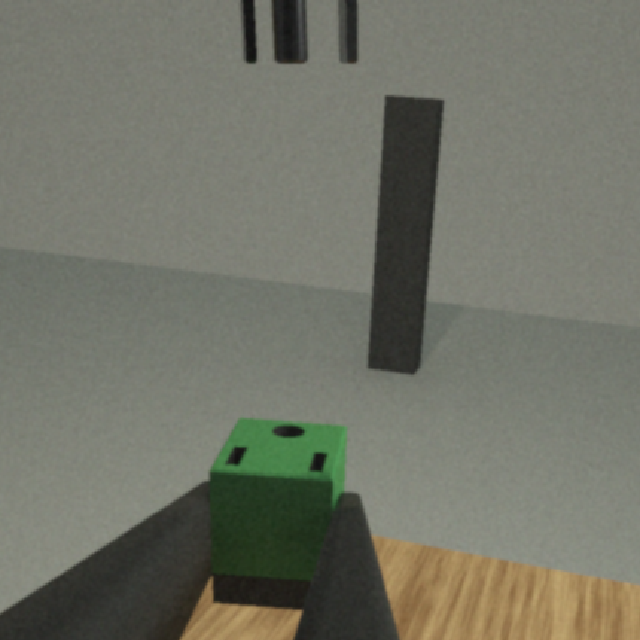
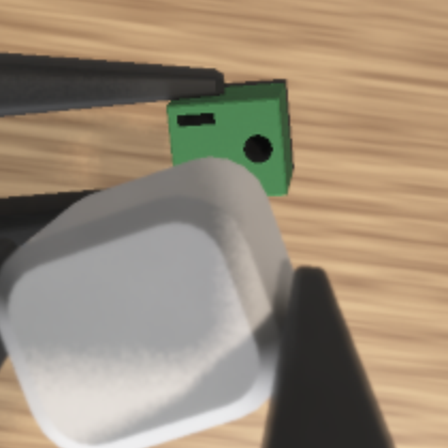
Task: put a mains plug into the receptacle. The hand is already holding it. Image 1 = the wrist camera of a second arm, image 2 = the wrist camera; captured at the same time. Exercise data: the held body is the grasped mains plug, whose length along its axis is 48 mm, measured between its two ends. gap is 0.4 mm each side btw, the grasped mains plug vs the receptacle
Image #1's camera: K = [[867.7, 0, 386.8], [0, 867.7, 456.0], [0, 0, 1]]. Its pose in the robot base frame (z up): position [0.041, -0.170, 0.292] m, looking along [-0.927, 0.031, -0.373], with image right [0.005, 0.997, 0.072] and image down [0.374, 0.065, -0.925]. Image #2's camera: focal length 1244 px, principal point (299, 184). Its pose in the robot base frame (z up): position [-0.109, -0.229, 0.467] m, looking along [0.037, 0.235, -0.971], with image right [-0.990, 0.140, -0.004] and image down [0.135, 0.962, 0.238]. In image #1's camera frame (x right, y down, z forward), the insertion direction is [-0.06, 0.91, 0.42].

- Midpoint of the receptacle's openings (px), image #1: (282, 445)
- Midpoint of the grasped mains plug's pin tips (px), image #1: (295, 63)
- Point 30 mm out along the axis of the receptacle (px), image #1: (284, 256)
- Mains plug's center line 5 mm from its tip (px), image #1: (294, 22)
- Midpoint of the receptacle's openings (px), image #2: (226, 151)
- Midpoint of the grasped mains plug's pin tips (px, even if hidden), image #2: (196, 237)
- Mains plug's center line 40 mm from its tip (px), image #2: (147, 314)
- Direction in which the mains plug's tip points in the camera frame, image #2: [0.06, -0.17, 0.98]
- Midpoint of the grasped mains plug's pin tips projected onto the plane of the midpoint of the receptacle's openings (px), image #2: (236, 155)
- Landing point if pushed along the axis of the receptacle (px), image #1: (290, 441)
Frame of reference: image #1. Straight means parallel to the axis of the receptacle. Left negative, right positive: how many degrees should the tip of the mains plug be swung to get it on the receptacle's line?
-3°
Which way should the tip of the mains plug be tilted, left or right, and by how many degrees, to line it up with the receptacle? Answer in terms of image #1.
Left, 3 degrees
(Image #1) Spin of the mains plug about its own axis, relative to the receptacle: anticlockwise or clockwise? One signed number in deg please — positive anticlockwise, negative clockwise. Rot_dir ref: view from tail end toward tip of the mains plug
15
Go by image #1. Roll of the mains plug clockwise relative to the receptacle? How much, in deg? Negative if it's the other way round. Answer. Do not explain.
-15
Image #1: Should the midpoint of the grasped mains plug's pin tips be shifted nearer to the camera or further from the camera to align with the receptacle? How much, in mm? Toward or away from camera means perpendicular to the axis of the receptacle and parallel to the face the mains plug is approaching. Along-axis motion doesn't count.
Nearer, 1.5 mm
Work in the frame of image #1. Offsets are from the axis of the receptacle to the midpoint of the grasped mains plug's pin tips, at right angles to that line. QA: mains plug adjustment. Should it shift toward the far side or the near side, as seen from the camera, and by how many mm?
Near side, 1.5 mm
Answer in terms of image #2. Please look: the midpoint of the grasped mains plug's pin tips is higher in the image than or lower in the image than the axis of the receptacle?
Lower
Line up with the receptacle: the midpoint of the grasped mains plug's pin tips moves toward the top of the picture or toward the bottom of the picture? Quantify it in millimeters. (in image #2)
Up, 0.8 mm
